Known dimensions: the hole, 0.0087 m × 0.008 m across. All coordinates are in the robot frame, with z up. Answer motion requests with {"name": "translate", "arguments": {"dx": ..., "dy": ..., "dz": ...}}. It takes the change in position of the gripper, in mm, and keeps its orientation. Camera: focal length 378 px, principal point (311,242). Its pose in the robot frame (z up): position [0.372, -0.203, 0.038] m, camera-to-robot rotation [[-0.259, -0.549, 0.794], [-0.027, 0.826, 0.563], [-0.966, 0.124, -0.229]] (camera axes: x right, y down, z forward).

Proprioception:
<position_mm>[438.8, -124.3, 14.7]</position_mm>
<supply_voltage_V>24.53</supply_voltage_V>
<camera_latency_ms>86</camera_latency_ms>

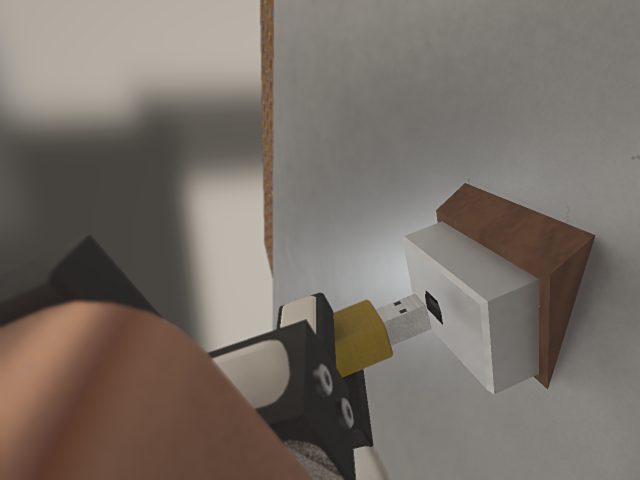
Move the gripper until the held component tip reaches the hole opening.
{"name": "translate", "arguments": {"dx": 5.2, "dy": 5.2, "dz": -7.3}}

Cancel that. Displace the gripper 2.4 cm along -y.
{"name": "translate", "arguments": {"dx": 0.0, "dy": -24.0, "dz": 0.0}}
